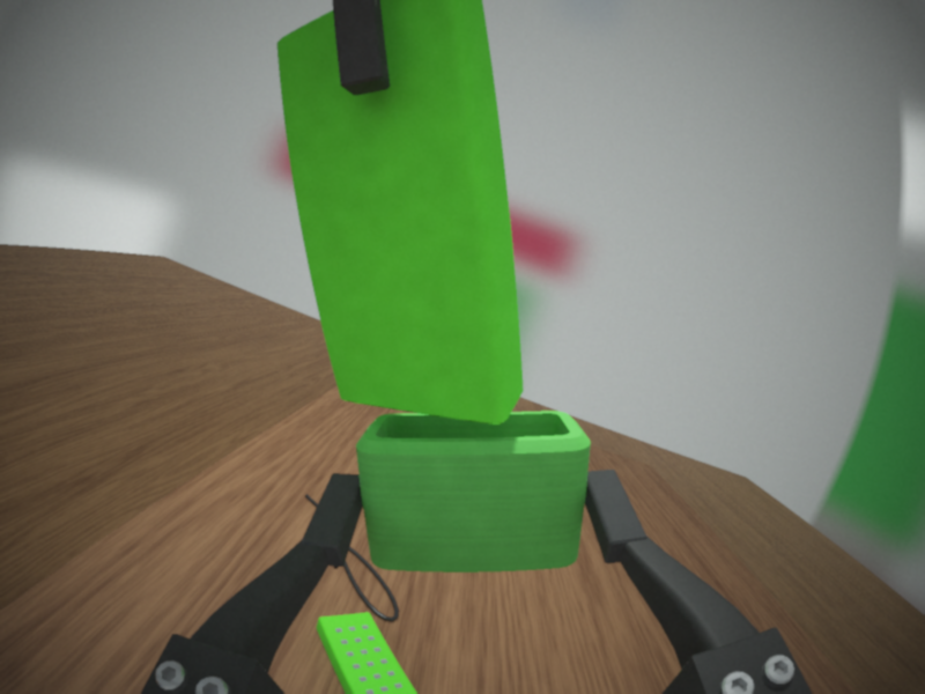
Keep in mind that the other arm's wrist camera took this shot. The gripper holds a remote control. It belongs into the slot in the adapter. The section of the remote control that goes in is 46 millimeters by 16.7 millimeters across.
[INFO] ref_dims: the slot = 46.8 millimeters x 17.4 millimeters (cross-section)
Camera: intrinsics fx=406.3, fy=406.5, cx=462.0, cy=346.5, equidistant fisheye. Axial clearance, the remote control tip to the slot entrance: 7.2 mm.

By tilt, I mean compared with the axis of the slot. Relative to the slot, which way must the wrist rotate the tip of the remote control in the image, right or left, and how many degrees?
Left, 6 degrees
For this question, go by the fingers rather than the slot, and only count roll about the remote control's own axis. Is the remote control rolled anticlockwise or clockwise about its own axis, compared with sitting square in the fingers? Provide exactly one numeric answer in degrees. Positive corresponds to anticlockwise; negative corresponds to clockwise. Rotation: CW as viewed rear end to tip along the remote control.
-24
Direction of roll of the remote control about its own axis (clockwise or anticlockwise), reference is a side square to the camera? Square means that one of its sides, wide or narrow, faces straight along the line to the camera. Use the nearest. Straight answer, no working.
Clockwise
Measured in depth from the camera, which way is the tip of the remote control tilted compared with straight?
Away from the camera
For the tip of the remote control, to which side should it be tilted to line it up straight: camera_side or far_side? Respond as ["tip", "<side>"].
["tip", "camera_side"]
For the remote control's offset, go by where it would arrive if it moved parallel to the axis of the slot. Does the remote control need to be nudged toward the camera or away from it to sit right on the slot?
Toward it
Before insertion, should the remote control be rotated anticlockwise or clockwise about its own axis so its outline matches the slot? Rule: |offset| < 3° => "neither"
Anticlockwise
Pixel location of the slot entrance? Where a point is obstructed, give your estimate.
x=472, y=425
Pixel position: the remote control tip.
x=427, y=397
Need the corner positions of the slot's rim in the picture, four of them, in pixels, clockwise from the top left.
x=387, y=415, x=557, y=412, x=572, y=434, x=373, y=437
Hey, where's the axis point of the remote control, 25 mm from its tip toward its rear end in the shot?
x=410, y=301
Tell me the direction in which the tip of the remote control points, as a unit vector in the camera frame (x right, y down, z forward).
[0.12, 0.92, 0.38]
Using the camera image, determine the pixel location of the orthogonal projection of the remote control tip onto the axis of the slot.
x=472, y=398
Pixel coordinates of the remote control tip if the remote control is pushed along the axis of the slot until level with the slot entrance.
x=428, y=424
